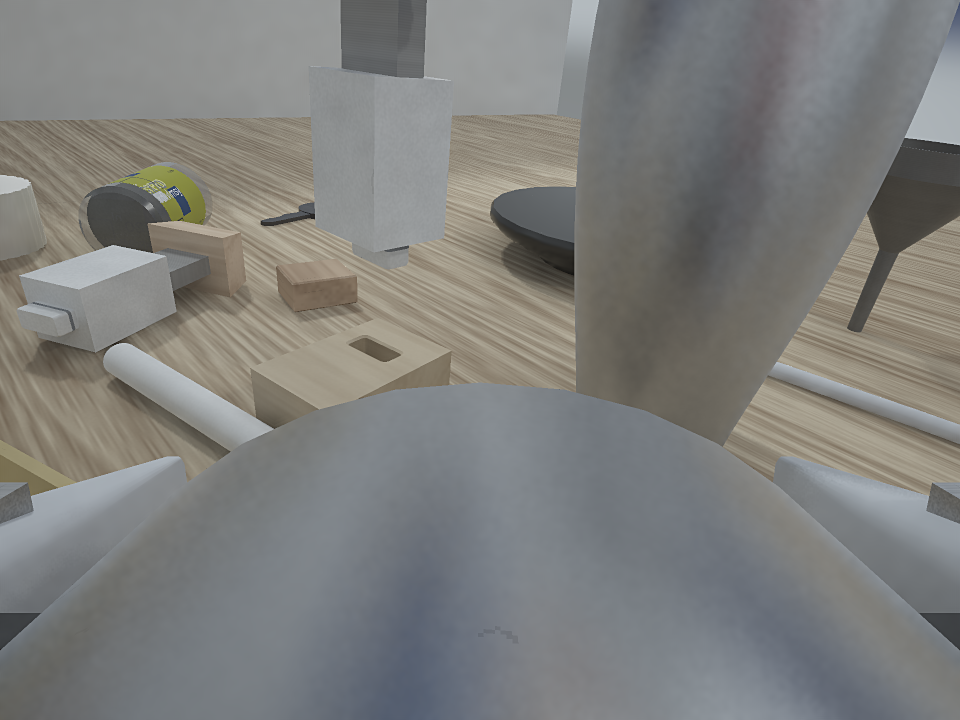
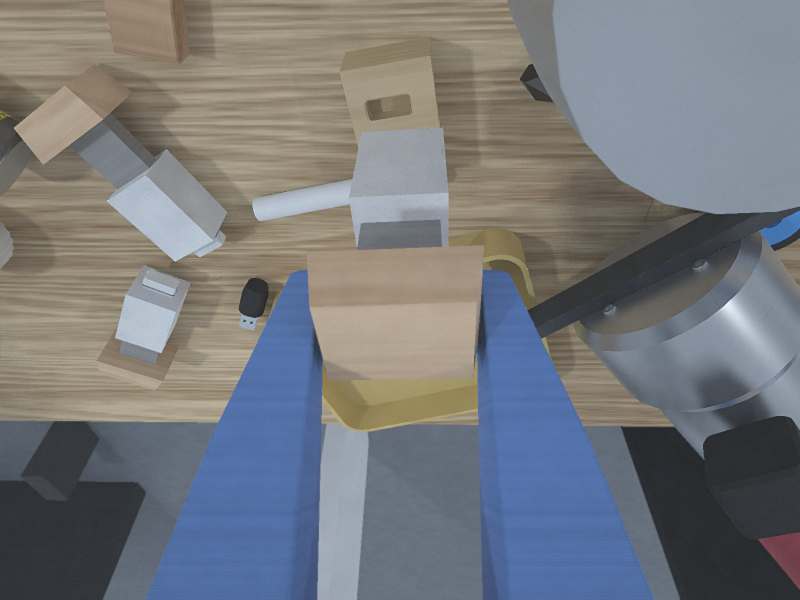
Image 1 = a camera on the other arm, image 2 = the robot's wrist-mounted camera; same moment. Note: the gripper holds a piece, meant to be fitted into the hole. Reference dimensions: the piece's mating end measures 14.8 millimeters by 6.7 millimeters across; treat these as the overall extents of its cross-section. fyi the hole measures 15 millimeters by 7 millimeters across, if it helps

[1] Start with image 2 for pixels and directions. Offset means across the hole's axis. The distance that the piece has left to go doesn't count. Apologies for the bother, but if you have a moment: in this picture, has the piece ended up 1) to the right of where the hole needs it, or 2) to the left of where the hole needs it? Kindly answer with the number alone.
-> 1
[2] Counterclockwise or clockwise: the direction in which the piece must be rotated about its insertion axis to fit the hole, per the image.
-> counterclockwise
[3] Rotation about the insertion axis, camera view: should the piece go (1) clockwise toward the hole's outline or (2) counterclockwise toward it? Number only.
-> 2
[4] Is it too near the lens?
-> No
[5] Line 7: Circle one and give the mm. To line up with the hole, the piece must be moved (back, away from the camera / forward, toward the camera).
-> Forward, toward the camera, 1.9 mm
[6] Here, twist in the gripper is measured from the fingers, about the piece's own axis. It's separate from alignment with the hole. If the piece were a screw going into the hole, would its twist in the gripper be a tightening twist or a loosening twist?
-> It would be a loosening twist of 4 degrees.
